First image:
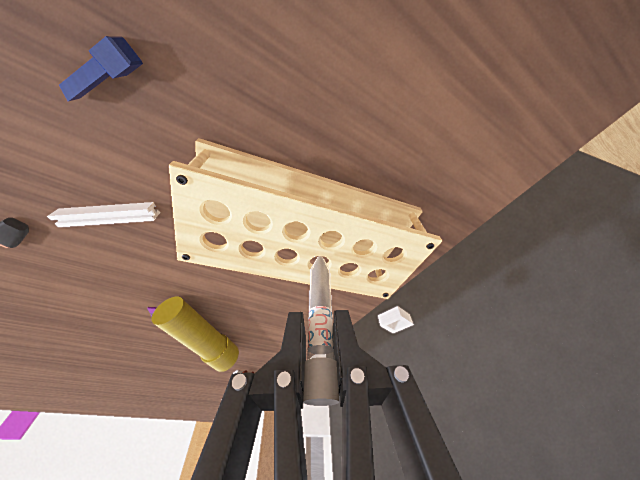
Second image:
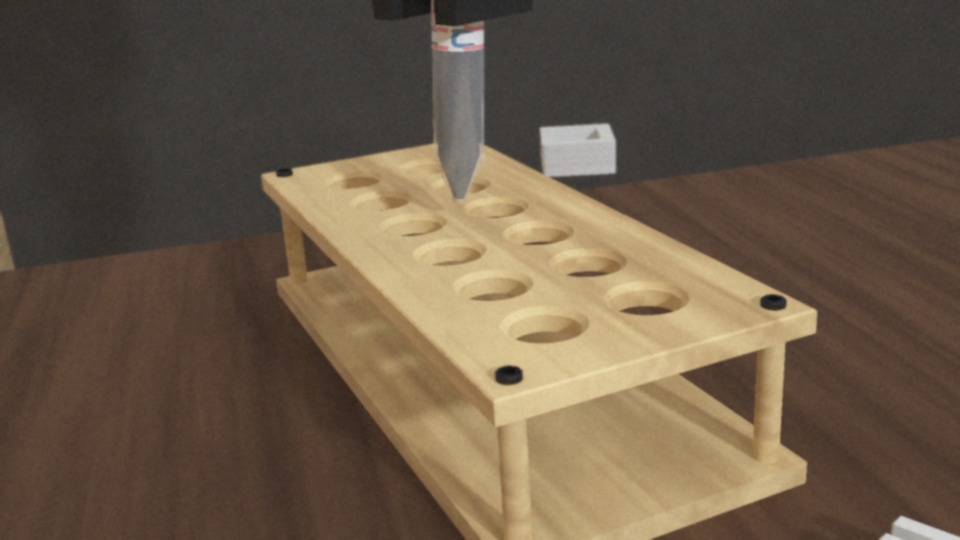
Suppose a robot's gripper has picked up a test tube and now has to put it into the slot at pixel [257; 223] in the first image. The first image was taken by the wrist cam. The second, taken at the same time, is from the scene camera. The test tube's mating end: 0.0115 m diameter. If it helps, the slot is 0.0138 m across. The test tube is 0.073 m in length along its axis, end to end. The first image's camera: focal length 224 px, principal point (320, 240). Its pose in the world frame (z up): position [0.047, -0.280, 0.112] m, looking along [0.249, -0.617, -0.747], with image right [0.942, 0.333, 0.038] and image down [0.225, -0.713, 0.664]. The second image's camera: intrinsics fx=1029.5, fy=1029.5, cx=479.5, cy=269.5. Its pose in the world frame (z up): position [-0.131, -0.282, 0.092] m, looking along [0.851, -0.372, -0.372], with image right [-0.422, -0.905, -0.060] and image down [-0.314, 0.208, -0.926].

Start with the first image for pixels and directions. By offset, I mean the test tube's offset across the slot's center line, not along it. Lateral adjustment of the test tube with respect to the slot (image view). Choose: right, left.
Left
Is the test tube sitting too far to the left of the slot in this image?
No
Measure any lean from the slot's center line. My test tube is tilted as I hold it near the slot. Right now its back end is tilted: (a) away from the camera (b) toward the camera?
a
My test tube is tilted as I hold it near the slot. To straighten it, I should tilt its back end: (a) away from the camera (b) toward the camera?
b
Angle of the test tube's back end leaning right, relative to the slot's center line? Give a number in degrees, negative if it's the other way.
-1
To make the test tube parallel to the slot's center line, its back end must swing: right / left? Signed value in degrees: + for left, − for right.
-1
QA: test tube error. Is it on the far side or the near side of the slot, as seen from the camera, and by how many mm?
Far side, 18.1 mm
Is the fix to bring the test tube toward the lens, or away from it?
Toward the lens, 18.1 mm.
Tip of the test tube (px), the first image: (320, 257)
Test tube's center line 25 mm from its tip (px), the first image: (320, 292)
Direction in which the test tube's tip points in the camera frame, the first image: [0.00, -0.70, 0.71]
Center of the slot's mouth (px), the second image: (492, 284)
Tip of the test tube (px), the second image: (459, 200)
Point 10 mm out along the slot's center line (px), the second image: (490, 238)
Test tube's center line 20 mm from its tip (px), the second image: (458, 117)
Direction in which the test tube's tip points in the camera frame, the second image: [0.00, 0.93, 0.36]
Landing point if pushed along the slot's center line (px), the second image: (460, 220)
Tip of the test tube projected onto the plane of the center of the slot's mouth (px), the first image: (319, 251)
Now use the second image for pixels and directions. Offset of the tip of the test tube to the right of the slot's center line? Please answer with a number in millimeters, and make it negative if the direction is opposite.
-6.1
